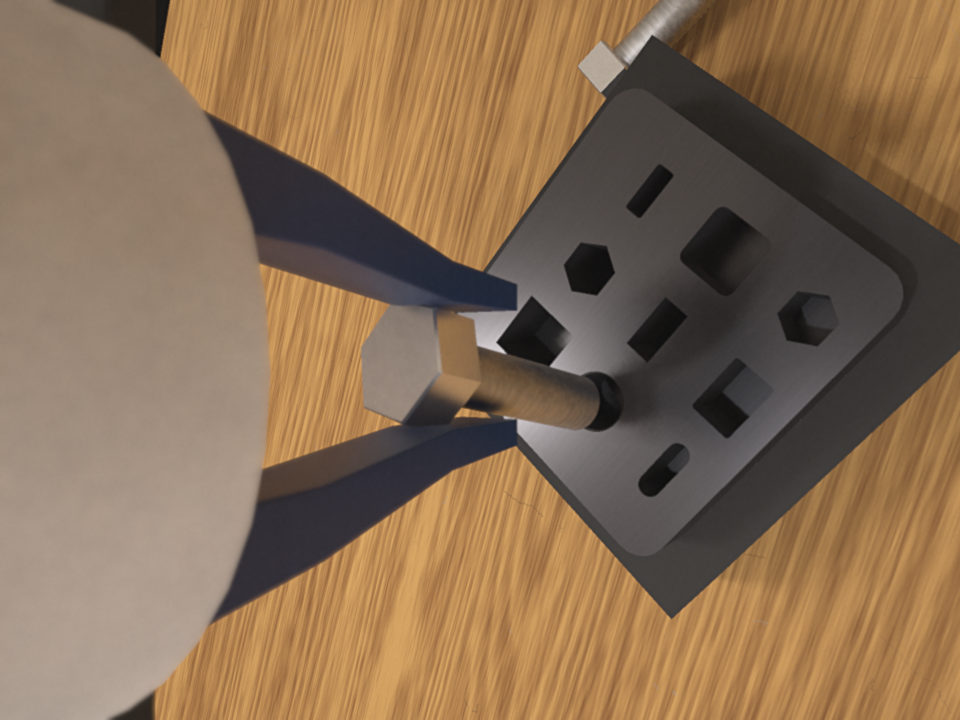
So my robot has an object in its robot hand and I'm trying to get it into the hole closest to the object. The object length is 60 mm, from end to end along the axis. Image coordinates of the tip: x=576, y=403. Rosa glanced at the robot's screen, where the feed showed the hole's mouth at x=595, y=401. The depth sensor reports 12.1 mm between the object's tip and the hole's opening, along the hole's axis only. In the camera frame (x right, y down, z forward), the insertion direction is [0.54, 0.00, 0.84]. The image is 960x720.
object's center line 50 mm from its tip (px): x=432, y=367
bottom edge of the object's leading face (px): x=576, y=430
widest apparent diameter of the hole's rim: 57 px
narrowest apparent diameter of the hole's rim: 52 px
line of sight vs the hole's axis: 24°
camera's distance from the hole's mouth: 20.1 cm
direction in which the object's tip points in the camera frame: [0.69, 0.19, 0.70]
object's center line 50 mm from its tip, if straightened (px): x=467, y=415
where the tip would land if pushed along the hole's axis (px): x=596, y=400

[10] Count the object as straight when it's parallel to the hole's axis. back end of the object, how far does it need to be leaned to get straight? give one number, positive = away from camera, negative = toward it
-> -10°

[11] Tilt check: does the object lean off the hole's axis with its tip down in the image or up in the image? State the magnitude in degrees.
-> down, 12°

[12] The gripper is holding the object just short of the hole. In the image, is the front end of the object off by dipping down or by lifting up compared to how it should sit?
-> down

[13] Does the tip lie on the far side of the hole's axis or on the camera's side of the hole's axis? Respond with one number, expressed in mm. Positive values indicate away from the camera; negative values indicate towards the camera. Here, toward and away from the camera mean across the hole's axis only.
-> -0.3
